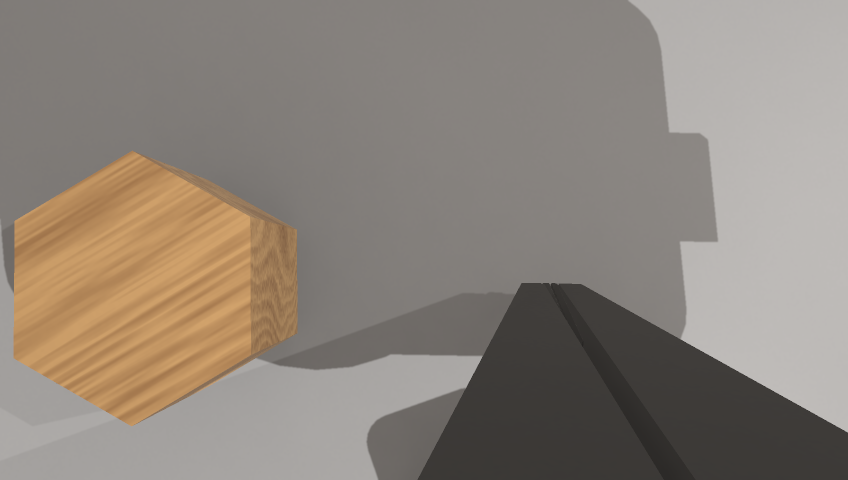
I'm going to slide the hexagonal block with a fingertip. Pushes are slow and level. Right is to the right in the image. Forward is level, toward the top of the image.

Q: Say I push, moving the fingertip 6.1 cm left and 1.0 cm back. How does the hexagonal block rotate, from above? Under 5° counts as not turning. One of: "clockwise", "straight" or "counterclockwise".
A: clockwise

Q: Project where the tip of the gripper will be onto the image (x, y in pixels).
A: (209, 368)

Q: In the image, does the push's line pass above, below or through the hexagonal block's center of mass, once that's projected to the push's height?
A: Below it

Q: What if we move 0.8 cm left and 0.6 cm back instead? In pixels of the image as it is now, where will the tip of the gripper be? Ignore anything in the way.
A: (502, 347)

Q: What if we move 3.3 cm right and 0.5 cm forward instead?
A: (733, 283)

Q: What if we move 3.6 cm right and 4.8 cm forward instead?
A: (745, 47)

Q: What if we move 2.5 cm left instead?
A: (405, 312)
